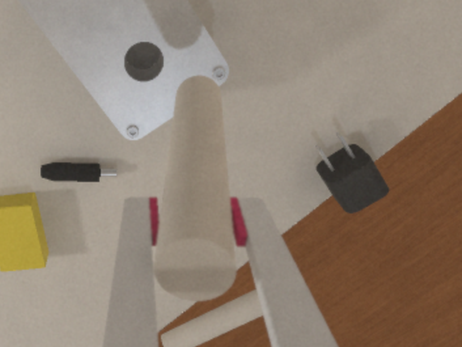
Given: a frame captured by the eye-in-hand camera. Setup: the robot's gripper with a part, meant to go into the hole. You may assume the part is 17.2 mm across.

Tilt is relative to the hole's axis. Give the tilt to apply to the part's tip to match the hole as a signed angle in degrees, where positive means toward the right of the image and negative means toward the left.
-8°

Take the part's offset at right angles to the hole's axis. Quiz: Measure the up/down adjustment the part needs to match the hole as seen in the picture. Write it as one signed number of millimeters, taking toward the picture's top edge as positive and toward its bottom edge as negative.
+3.7 mm

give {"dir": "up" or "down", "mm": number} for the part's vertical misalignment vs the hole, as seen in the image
{"dir": "down", "mm": 3.7}

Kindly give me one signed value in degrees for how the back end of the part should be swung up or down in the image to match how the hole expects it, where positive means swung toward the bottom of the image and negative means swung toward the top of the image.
-4°

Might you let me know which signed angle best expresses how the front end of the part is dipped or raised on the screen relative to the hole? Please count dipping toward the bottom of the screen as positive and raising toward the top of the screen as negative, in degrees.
-4°

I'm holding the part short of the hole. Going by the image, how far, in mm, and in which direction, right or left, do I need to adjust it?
19.4 mm, left

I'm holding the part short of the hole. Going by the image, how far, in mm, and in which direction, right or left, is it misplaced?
19.4 mm, right

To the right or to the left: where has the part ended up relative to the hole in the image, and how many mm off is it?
To the right, 19.4 mm
